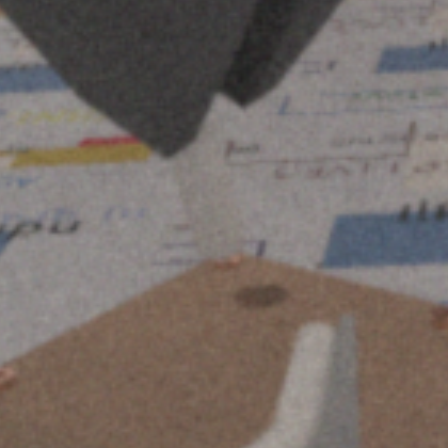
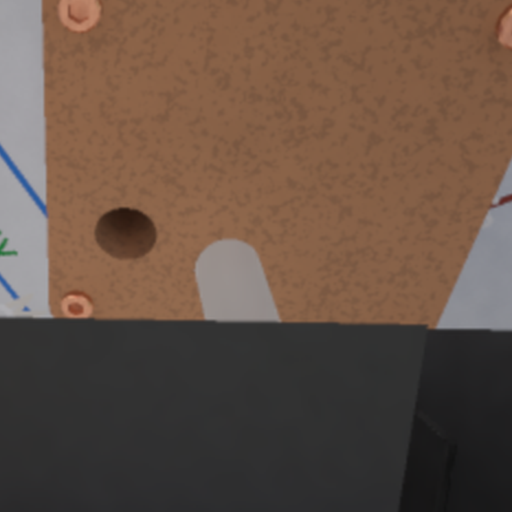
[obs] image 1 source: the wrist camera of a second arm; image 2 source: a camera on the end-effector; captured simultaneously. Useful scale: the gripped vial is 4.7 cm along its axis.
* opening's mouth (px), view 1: [260, 296]
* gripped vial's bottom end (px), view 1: [222, 246]
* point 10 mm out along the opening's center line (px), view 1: [253, 246]
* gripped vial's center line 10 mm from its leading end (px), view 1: [207, 193]
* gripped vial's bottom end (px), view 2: [225, 263]
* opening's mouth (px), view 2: [125, 234]
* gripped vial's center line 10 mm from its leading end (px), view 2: [238, 306]
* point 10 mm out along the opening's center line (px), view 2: [118, 269]
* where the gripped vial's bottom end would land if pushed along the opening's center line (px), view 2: [227, 196]
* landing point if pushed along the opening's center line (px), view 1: [237, 340]
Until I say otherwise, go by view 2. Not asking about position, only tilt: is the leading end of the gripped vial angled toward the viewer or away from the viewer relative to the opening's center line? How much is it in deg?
away, 2.7°
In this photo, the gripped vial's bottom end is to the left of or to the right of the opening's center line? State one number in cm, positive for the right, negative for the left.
+1.54
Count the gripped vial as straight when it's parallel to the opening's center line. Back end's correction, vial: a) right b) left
b
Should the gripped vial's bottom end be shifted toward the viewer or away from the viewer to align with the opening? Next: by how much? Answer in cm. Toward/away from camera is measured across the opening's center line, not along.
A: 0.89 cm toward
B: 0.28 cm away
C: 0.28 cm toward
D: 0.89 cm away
D
